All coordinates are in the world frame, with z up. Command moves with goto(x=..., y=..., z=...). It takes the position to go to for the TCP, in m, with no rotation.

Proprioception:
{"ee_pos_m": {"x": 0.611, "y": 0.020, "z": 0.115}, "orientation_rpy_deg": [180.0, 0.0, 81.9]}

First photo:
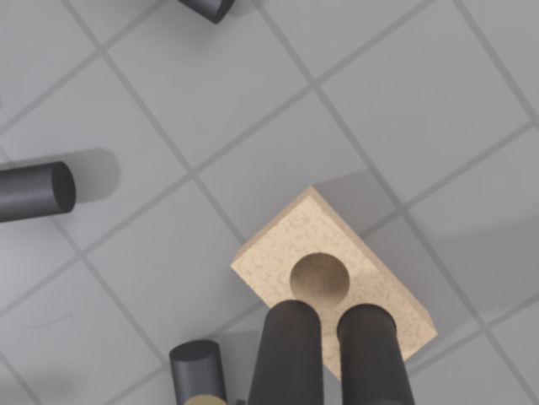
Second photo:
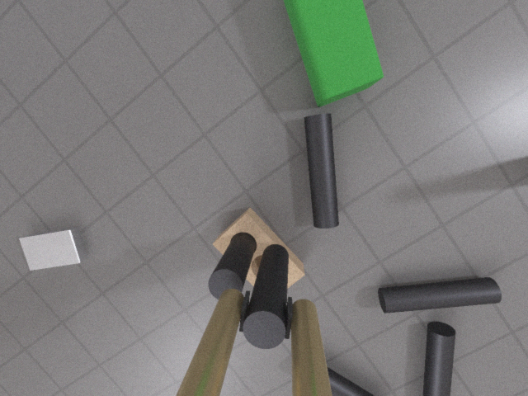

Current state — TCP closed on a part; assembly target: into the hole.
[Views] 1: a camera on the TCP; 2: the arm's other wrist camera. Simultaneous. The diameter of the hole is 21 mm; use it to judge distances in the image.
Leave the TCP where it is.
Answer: goto(x=0.611, y=0.020, z=0.115)
